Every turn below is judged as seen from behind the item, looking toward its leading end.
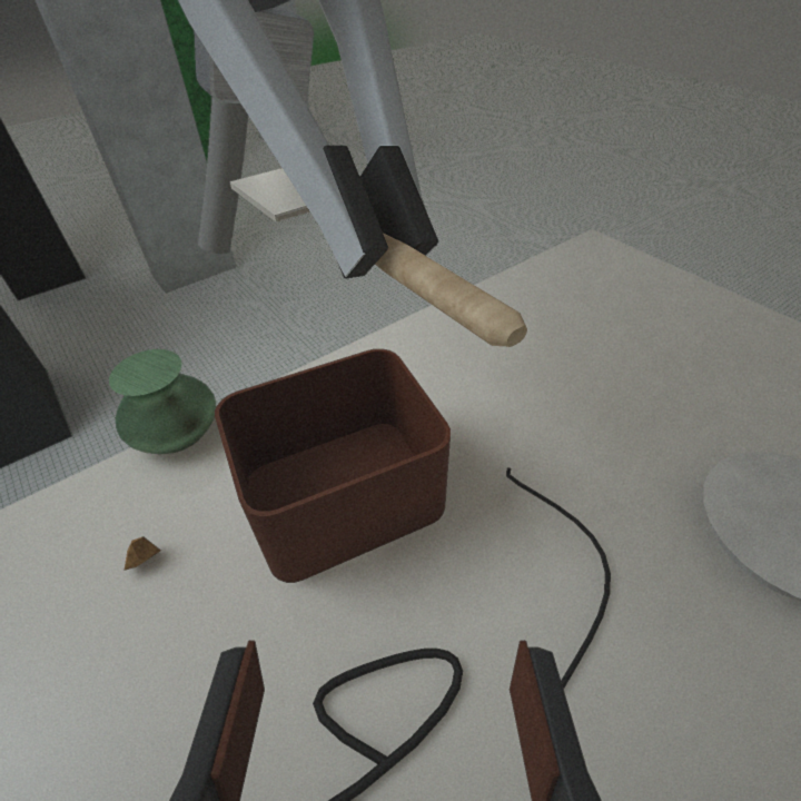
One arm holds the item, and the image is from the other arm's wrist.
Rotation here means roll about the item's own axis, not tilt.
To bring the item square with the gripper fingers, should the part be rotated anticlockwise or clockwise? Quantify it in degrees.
anticlockwise, 12 deg

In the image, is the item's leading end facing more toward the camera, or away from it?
toward

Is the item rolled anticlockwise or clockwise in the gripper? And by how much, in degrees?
clockwise, 12 deg
